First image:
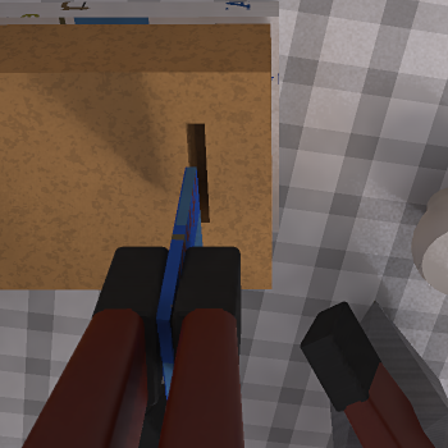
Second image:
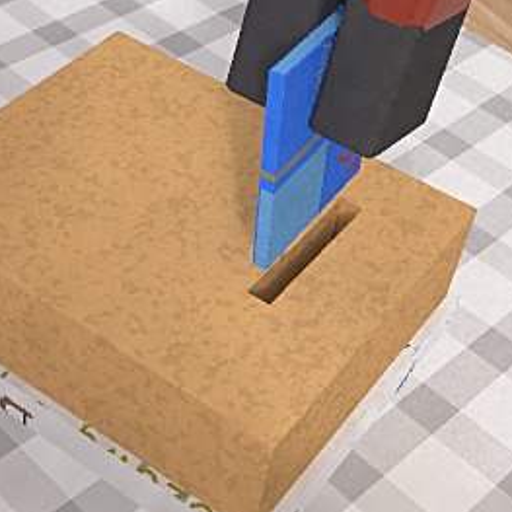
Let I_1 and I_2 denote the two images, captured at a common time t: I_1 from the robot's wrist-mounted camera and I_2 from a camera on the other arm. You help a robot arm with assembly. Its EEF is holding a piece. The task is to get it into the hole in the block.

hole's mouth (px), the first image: (198, 175)
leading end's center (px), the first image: (194, 211)
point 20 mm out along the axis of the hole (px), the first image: (188, 249)
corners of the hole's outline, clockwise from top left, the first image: (185, 123), (204, 123), (209, 222), (192, 223)
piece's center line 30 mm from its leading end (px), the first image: (170, 356)
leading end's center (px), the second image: (308, 215)
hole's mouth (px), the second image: (307, 248)
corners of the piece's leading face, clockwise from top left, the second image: (346, 164), (359, 170), (266, 271), (252, 264)
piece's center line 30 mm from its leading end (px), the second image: (331, 35)
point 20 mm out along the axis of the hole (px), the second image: (333, 138)
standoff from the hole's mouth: 7.9 mm
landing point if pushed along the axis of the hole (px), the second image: (298, 257)
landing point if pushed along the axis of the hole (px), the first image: (198, 184)
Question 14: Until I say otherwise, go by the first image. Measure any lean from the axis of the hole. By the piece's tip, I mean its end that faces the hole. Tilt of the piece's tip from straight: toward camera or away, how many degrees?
Toward, 5°
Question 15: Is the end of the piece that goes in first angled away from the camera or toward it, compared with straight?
toward
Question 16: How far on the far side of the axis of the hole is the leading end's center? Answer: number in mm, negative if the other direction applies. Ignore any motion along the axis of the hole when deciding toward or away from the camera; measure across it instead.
2.3
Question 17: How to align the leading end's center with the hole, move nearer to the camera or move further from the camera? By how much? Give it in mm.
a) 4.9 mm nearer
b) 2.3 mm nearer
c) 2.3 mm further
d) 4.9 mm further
b
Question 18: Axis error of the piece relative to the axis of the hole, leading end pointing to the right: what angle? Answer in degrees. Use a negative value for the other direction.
1
